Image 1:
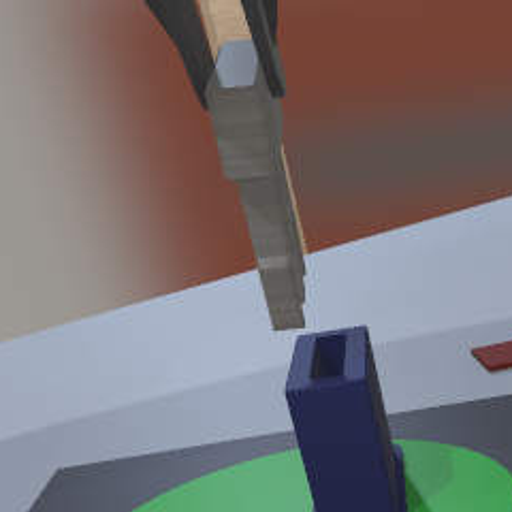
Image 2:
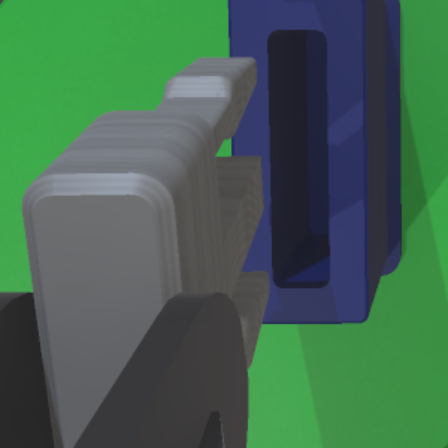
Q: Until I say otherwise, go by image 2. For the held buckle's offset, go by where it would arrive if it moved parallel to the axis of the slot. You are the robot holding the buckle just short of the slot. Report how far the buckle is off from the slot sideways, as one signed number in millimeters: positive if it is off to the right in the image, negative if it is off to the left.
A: -4.8 mm
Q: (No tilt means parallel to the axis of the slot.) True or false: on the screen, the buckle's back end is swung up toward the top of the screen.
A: False
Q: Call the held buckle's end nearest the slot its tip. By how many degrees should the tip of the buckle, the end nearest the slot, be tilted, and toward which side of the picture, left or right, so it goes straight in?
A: 3° to the right
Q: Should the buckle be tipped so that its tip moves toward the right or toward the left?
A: Its tip should move toward the right.
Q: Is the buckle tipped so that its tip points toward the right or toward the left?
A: Its tip points toward the left.
